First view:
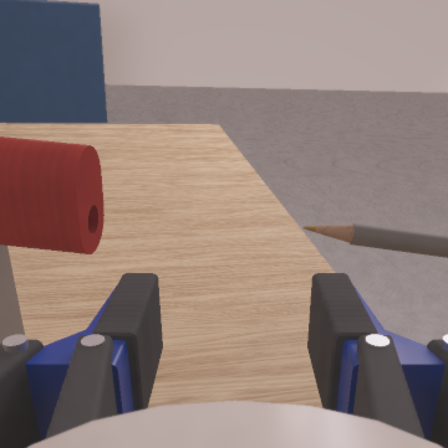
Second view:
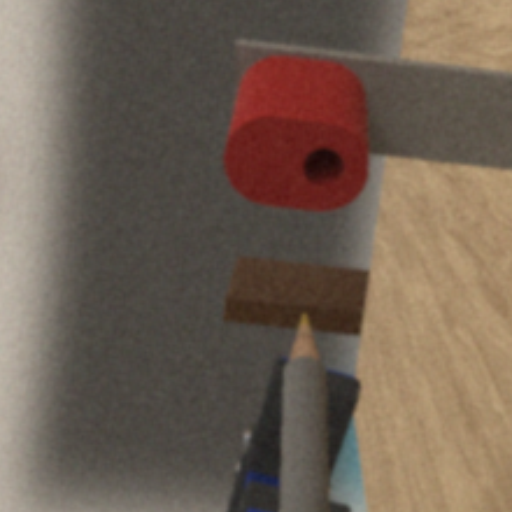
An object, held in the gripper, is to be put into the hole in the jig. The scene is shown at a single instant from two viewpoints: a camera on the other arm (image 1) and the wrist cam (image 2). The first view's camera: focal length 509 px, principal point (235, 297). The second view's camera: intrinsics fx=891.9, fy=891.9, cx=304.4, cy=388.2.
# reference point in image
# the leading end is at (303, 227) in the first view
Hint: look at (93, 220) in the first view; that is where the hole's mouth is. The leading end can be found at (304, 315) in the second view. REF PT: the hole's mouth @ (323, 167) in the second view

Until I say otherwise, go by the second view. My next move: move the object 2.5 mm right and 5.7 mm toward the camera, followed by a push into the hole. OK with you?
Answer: Not yet. That move goes the wrong way. Tilt the object's back end 2° left, pivoting on its leading end. Shift the object 2.5 mm right and 5.7 mm away from the camera. Then guide it straight in.
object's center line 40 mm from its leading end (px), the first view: (418, 243)
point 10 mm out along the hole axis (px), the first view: (121, 223)
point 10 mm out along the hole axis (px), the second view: (323, 186)
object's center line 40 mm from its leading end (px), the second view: (304, 467)
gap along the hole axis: 72.5 mm
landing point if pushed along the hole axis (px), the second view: (315, 146)
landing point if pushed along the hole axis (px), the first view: (97, 206)
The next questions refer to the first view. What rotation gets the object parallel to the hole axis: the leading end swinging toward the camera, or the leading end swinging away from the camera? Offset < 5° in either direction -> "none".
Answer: none
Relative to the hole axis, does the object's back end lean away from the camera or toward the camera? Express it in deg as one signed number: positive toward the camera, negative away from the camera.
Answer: -1
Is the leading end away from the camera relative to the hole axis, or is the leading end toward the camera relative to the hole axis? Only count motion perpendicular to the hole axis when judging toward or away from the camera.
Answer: away
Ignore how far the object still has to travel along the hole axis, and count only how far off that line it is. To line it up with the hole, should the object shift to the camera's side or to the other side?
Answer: the camera's side
